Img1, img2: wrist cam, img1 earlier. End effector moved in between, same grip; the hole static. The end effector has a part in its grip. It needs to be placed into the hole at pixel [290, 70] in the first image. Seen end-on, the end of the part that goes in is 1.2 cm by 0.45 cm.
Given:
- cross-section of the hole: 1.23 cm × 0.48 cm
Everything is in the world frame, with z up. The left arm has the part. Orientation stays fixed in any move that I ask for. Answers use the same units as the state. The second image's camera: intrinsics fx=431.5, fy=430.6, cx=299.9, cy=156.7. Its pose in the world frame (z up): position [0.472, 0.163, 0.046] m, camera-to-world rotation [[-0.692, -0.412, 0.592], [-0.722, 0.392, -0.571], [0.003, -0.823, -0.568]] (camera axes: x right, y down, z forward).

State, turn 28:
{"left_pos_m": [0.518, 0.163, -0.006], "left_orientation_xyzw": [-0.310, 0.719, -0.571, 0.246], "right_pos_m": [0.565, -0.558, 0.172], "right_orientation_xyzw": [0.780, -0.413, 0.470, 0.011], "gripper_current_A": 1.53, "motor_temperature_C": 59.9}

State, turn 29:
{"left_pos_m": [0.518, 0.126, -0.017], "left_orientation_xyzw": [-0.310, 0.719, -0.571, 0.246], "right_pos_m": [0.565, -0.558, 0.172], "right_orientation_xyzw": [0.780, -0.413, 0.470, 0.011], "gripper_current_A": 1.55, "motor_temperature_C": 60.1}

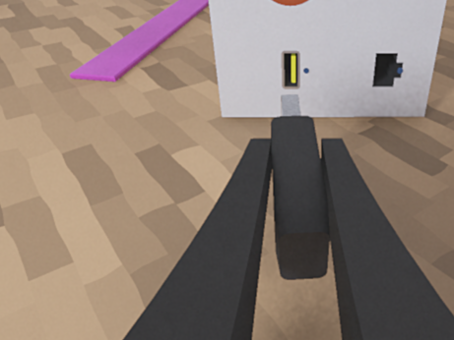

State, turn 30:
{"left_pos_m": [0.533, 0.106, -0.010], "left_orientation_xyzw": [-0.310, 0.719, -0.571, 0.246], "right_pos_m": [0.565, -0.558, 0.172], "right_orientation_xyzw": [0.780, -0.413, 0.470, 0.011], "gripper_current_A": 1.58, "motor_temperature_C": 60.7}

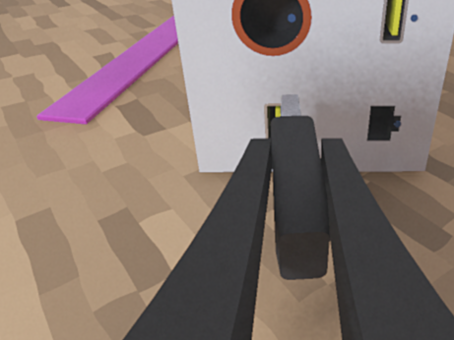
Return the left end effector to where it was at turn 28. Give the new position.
[0.518, 0.163, -0.006]

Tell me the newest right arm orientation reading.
[0.780, -0.413, 0.470, 0.011]
